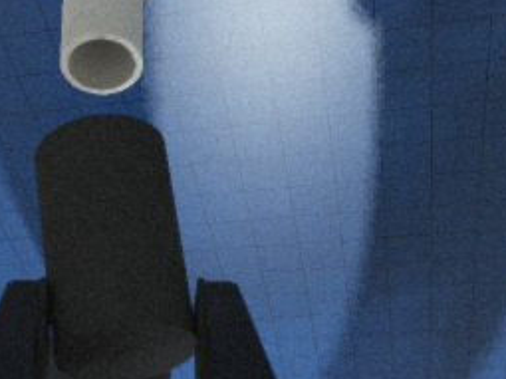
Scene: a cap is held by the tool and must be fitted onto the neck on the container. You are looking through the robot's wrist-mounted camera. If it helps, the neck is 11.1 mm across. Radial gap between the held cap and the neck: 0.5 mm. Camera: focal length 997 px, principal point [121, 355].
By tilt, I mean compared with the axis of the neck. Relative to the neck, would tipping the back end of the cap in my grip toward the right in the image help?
No
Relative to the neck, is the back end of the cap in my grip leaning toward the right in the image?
Yes
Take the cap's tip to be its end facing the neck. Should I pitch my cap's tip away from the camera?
Yes.
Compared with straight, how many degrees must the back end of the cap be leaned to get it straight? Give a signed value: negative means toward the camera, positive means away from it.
-6.6°
